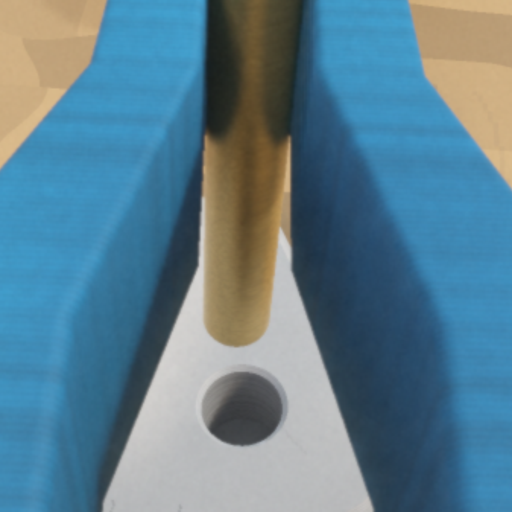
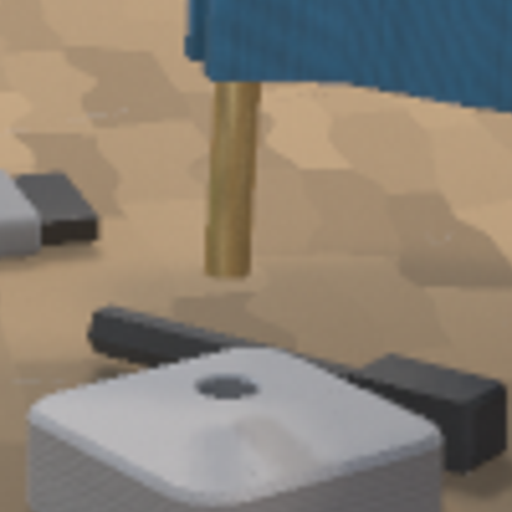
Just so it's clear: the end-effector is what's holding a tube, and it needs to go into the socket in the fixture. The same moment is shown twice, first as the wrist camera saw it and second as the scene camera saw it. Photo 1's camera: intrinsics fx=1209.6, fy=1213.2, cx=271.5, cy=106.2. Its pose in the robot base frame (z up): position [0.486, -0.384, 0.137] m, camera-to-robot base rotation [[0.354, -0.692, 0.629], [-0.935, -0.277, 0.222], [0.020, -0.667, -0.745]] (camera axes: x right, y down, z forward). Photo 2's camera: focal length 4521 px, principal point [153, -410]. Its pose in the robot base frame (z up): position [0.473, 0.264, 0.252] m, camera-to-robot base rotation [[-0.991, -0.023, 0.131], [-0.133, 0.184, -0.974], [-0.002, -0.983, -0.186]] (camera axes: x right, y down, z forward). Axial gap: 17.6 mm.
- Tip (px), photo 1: [236, 316]
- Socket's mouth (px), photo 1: [241, 405]
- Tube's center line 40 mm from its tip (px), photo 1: [252, 58]
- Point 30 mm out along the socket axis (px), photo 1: [242, 248]
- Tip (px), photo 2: [226, 273]
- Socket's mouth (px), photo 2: [228, 386]
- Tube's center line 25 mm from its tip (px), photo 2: [236, 105]
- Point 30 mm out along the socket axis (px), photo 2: [228, 189]
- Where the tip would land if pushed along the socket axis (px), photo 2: [226, 387]
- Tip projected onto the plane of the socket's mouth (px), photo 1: [236, 401]

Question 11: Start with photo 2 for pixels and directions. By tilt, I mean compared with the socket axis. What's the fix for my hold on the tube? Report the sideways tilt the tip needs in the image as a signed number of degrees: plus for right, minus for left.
3.3°

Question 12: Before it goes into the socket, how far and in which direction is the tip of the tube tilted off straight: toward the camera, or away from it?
2.8° toward the camera

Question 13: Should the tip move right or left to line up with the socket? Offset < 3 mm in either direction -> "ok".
ok

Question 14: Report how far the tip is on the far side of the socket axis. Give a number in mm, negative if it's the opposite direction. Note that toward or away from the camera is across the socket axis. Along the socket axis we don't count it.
-0.7

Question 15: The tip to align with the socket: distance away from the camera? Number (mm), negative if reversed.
0.7
